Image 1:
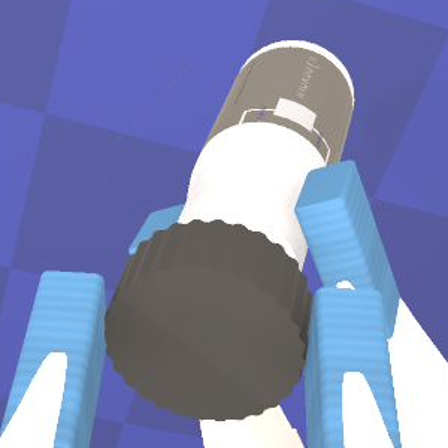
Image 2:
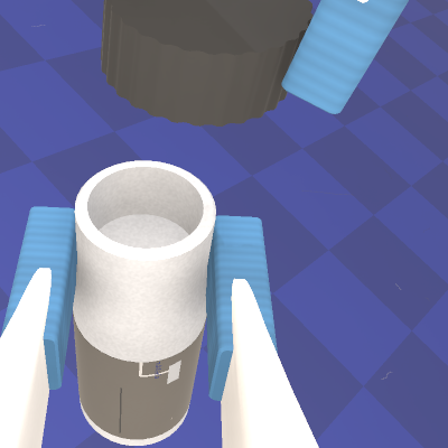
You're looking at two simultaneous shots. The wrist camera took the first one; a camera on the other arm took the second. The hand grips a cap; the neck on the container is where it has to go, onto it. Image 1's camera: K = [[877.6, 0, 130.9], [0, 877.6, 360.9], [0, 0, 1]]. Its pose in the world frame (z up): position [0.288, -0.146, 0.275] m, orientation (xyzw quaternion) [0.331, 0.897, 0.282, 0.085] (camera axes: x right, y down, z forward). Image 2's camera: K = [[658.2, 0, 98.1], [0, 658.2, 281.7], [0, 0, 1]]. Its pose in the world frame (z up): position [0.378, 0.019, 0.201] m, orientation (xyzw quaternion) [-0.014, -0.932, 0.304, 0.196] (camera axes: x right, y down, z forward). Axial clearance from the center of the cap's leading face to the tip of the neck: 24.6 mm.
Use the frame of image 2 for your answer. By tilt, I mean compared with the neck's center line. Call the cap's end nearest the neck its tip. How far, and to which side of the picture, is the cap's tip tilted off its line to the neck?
4° to the left

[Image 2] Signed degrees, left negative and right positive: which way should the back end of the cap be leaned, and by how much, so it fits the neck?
-4°

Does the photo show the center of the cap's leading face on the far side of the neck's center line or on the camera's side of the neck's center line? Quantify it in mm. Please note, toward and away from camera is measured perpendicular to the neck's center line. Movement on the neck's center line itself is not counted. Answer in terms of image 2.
Far side, 10.5 mm

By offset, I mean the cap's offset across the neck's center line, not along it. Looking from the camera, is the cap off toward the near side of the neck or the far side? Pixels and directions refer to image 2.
Far side
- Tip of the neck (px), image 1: (229,270)
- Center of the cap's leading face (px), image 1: (215,301)
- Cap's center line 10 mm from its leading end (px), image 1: (204,338)
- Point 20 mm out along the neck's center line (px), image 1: (206,334)
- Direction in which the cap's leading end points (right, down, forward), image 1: [0.24, -0.66, 0.71]
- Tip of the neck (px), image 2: (145,205)
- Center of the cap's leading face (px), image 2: (195,65)
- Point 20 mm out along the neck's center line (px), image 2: (149,121)
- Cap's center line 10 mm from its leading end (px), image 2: (205,12)
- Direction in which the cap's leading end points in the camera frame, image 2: [-0.05, 0.62, 0.78]
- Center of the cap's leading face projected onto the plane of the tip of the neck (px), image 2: (183,172)
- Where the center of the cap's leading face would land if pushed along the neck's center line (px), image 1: (244,221)

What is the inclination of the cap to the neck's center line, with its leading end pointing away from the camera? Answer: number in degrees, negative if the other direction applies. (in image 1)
2

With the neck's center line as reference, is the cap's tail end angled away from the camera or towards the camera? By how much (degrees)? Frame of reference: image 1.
Towards, 2 degrees
